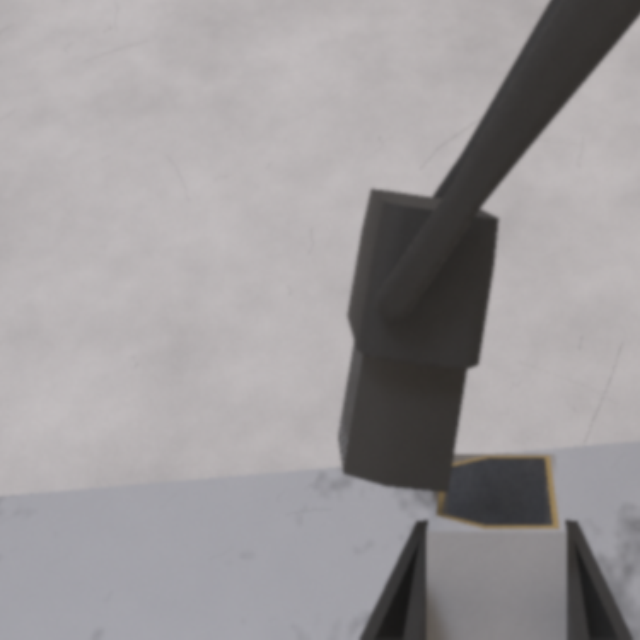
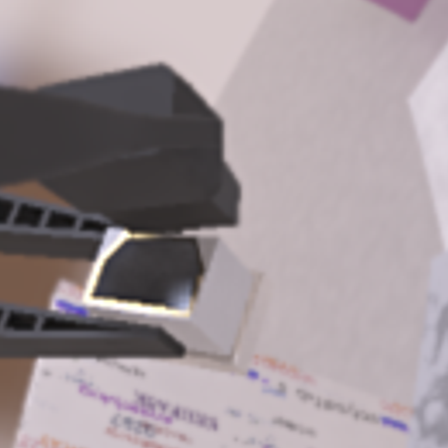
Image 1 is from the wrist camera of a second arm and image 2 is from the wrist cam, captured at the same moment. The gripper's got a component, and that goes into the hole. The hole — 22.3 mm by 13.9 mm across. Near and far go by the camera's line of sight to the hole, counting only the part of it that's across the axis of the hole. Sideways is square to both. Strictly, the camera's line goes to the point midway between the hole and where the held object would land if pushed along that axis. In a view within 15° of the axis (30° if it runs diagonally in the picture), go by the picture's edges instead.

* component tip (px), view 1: (388,460)
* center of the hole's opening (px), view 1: (496,489)
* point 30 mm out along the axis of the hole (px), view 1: (496,262)
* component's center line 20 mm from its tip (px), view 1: (412,313)
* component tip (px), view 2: (187,198)
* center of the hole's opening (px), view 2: (147,271)
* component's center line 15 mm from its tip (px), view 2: (151,167)
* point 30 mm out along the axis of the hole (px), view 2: (61,190)
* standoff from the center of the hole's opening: 0.21 cm
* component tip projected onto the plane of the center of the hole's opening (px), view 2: (192,203)
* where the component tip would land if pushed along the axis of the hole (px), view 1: (388,476)
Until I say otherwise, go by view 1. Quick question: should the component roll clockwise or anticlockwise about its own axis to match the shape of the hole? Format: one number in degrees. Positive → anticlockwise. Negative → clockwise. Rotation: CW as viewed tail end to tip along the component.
-11
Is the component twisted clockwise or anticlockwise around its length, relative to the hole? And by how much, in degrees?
11 degrees anticlockwise
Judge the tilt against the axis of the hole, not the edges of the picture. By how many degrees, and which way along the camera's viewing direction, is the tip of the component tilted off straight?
4° toward the camera
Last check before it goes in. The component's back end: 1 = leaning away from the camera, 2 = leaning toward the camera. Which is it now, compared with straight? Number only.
1
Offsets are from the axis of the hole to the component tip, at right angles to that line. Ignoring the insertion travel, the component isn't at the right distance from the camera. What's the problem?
It's too far from the camera.
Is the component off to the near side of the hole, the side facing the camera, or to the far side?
far
